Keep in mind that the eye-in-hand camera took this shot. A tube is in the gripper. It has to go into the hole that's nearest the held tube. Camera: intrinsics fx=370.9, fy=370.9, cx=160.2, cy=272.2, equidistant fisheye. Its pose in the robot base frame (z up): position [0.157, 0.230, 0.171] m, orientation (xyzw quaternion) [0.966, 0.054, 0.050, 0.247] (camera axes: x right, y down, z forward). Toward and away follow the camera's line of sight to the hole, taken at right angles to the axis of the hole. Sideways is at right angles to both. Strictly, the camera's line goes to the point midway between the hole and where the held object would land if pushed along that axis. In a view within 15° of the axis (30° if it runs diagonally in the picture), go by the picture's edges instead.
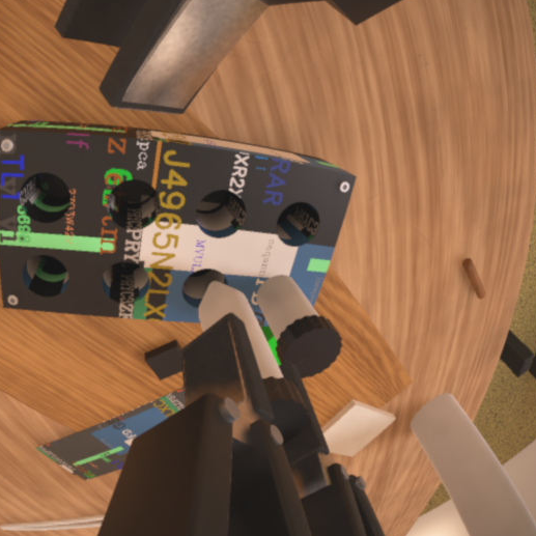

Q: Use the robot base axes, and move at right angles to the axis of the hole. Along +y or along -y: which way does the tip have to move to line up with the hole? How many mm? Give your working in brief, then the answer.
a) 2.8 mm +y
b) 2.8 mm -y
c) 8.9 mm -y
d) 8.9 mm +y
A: Move right ≈ -4.2 mm, along [0.88, 0.47, 0.00]
Move farther from the camera ≈ 0.9 mm, along [0.47, -0.88, 0.00]
y: -4.2 × 0.47 + 0.9 × -0.88 = -2.8 mm
Final answer: b

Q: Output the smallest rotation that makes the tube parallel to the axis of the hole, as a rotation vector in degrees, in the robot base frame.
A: [0, 0, 0]

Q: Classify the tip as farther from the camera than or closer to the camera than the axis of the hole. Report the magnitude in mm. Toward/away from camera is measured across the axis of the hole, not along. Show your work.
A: Tip at [214, 286], hole at [205, 289]
Gap along the axis ≈ 1.5 mm
Pushed straight in, it lands at [214, 284]
Its miss has a component of 1.7 px closer to the camera
Scale that way ≈ 1.92 px/mm
Offset = 1.7 / 1.92 = 0.9 mm
Final answer: closer, 0.9 mm

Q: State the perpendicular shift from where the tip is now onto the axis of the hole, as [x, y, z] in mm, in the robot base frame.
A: [-3.3, -2.8, 0.0]

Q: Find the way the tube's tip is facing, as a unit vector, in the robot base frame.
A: [0.00, 0.00, -1.00]

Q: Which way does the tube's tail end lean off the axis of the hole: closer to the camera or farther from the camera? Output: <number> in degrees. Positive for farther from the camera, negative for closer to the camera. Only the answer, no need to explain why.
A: 0
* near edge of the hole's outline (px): [198, 270]
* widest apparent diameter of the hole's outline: 47 px
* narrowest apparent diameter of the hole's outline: 39 px
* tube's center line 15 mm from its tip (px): [221, 305]
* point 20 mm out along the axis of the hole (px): [214, 315]
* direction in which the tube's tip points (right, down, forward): [-0.07, -0.48, 0.87]
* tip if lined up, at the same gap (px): [206, 291]
